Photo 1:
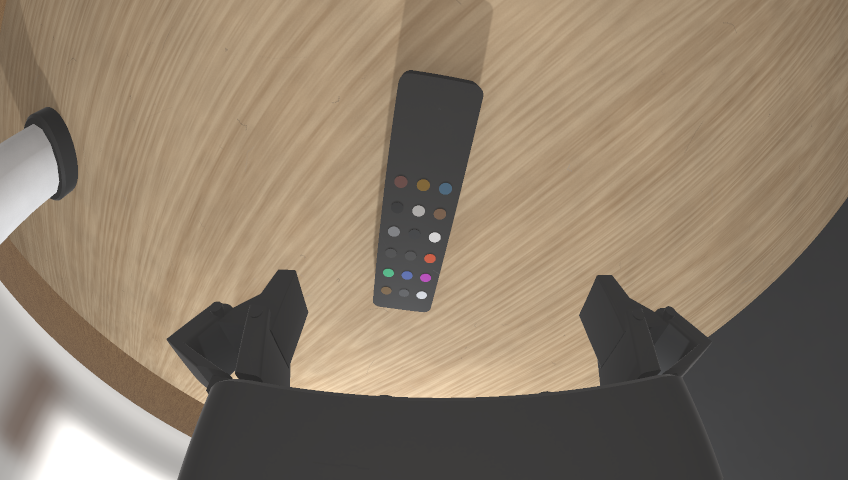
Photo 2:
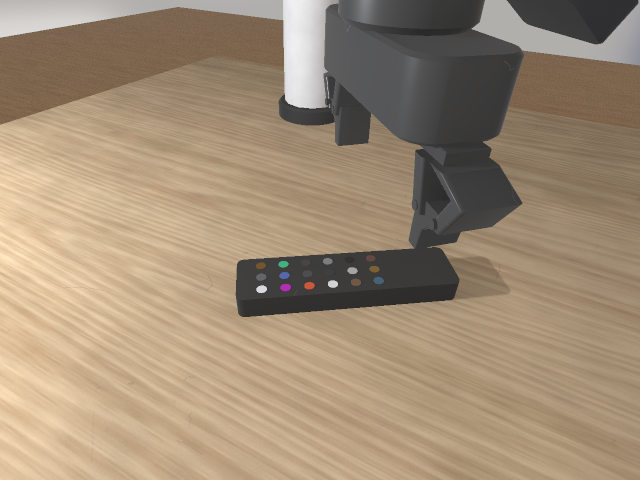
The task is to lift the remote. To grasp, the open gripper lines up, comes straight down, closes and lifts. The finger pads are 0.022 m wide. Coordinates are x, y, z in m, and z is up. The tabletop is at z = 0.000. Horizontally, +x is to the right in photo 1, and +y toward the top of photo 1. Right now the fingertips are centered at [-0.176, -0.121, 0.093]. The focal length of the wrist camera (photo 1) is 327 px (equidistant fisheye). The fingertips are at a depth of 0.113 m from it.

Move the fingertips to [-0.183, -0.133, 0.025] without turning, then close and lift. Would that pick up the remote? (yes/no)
no

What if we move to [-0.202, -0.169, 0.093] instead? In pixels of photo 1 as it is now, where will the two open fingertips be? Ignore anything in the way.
[277, 359] and [501, 370]

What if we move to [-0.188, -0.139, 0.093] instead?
[286, 322] and [547, 328]
